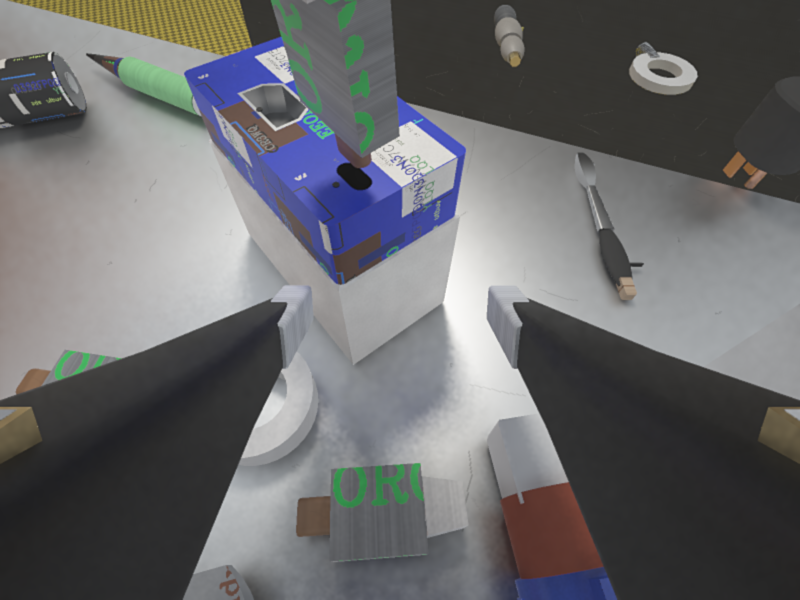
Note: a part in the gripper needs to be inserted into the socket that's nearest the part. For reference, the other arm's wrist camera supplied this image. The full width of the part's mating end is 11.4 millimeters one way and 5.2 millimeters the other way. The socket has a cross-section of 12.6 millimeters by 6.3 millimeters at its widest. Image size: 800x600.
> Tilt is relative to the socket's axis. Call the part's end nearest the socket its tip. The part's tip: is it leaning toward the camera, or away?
away
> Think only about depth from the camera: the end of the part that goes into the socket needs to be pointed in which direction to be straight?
Toward the camera
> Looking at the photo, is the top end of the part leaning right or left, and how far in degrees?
Left, 4°
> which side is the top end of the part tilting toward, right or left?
left
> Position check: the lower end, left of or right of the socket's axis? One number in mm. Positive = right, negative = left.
1
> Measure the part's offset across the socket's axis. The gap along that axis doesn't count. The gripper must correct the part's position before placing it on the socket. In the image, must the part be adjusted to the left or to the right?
To the left
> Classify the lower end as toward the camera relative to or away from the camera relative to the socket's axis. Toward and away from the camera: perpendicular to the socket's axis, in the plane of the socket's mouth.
Toward
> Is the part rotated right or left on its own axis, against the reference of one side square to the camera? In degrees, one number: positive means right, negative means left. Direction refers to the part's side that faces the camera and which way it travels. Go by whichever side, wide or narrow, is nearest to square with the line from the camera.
27
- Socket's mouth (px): [354, 176]
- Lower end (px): [354, 155]
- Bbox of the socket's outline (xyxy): [336, 162, 372, 190]
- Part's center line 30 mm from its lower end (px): [332, 34]
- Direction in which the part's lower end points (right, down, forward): [0.06, 0.49, 0.87]
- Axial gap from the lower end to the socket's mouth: 8 mm
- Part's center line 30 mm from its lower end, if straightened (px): [343, 30]
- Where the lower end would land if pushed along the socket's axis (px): [357, 179]
